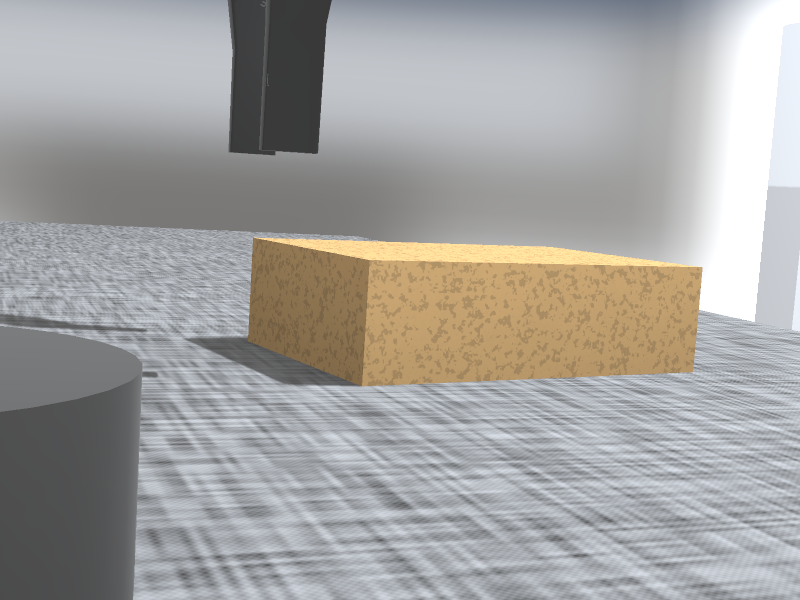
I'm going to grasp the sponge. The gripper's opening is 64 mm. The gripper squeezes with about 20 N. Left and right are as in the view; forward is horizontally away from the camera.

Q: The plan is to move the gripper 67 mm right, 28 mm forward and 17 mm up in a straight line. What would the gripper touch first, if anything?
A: Nothing
